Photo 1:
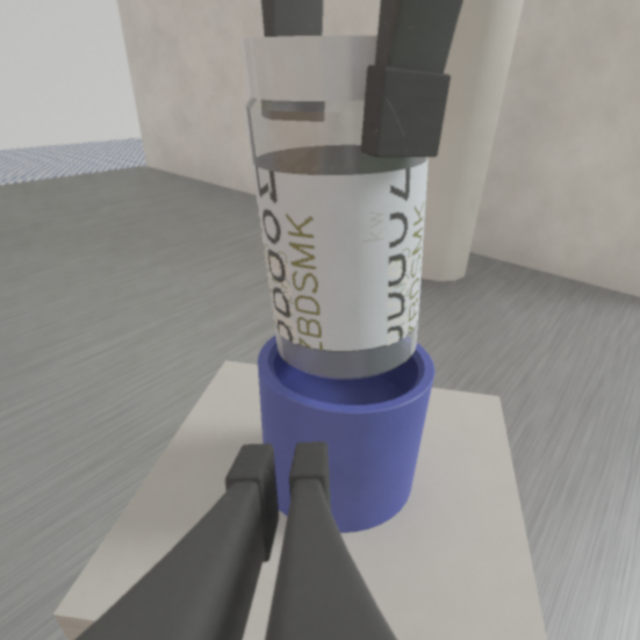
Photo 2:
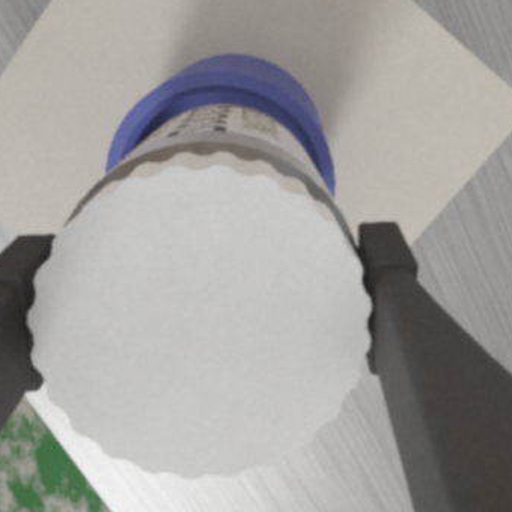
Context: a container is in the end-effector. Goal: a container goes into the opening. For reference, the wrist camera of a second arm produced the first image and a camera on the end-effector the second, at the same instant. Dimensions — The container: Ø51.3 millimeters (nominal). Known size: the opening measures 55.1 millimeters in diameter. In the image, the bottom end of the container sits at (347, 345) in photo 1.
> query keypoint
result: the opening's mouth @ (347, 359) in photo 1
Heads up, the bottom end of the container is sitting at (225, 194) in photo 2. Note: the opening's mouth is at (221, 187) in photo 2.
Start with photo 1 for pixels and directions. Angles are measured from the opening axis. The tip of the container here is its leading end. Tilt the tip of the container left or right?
Left
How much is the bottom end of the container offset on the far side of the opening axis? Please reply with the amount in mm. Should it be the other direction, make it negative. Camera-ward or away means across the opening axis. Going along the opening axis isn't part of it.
1.6
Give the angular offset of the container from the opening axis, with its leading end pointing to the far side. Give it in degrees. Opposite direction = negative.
0
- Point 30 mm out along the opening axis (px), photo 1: (352, 282)
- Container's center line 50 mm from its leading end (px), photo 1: (342, 202)
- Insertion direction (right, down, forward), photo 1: [-0.08, 0.79, 0.61]
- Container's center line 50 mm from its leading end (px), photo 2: (217, 247)
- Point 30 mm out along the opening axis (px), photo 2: (210, 221)
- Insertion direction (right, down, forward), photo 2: [-0.05, -0.30, 0.95]
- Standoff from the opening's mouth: 5.1 mm
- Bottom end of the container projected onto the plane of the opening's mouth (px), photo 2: (226, 189)
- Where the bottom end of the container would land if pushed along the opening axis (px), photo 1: (346, 356)
